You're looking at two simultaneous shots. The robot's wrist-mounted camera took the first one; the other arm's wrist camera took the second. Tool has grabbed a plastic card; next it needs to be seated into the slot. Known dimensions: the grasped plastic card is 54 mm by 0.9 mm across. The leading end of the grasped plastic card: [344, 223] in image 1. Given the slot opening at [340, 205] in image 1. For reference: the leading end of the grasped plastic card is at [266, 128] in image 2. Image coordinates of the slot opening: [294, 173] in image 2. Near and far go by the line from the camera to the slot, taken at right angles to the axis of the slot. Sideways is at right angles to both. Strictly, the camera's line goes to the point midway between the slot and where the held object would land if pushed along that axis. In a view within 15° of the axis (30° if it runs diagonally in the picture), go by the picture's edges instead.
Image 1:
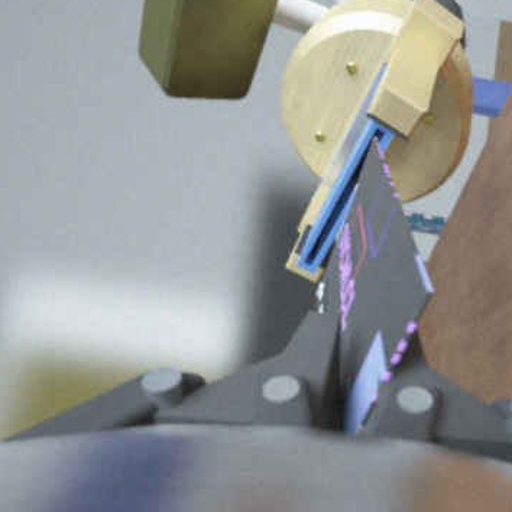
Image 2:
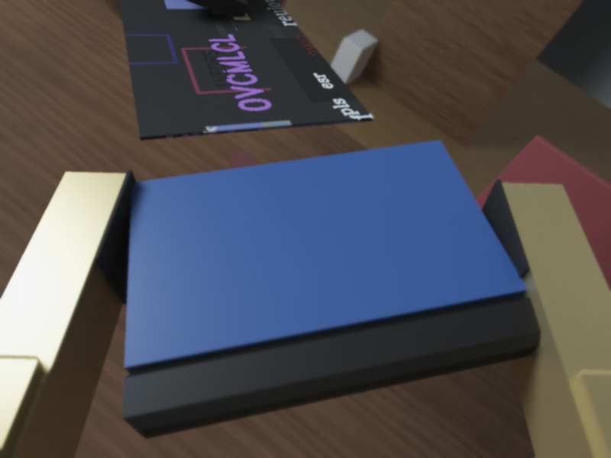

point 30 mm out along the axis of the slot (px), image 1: [327, 247]
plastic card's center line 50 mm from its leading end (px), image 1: [349, 310]
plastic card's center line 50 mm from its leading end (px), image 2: [221, 40]
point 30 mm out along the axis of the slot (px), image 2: [270, 86]
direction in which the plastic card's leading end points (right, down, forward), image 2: [0.33, 0.67, -0.66]
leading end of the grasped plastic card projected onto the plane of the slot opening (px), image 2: [279, 183]
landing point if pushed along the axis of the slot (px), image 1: [350, 201]
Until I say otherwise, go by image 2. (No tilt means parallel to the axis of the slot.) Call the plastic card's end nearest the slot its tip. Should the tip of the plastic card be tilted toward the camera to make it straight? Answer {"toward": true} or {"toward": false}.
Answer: {"toward": false}
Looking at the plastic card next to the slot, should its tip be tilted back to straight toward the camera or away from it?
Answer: Its tip should be tilted back away from the camera.
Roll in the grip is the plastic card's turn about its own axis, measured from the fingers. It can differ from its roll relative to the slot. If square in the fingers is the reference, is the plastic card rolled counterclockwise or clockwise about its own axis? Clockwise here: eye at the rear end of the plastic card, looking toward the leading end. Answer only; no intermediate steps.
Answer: clockwise
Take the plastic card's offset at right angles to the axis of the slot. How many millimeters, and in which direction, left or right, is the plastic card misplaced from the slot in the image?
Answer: 3.3 mm, left
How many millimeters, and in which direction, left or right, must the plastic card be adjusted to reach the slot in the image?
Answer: 3.3 mm, right
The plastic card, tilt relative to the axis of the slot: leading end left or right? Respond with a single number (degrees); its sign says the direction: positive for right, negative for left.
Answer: 8
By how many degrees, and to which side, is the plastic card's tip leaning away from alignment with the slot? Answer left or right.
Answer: 8 degrees, right
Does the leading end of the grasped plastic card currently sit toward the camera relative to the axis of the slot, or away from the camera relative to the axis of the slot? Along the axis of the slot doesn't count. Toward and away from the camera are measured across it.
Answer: away
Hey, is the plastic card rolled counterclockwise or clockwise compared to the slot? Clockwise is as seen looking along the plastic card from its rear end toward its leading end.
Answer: counterclockwise
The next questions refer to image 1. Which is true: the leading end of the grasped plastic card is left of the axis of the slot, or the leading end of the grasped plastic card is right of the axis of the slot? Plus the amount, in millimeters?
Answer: right, 2.7 mm
